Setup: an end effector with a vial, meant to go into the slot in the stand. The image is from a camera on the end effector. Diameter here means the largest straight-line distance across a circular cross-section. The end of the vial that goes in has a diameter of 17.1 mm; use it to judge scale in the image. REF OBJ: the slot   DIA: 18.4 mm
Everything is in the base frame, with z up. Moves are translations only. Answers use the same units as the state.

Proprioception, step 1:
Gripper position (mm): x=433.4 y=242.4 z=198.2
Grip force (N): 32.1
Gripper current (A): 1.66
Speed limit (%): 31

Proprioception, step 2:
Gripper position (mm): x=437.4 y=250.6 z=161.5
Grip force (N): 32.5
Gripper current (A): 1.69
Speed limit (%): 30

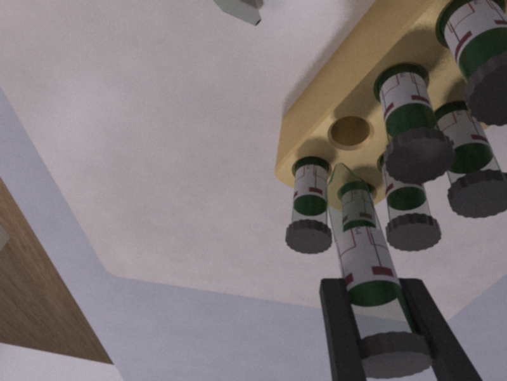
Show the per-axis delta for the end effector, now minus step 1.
x=4.0 y=8.2 z=-36.7
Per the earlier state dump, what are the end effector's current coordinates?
x=437.4 y=250.6 z=161.5
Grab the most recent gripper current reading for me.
1.69 A
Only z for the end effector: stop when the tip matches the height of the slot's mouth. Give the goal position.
x=437.4 y=250.6 z=138.6
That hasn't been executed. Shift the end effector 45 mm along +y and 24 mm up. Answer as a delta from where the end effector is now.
x=0.0 y=45.0 z=24.0
